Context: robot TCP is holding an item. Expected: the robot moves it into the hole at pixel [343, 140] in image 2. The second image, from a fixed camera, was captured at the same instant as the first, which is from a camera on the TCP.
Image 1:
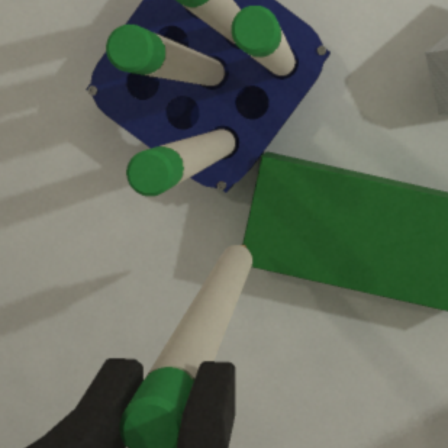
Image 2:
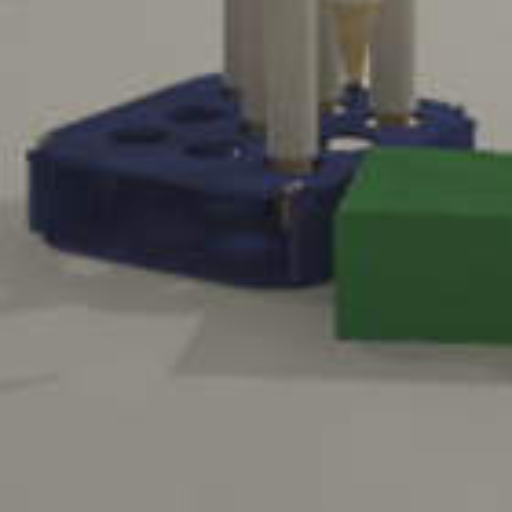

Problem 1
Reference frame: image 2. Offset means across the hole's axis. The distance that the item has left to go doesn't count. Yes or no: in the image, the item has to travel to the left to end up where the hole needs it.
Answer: Yes
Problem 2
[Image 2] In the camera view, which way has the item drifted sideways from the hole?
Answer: To the right
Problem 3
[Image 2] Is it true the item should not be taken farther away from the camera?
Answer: No
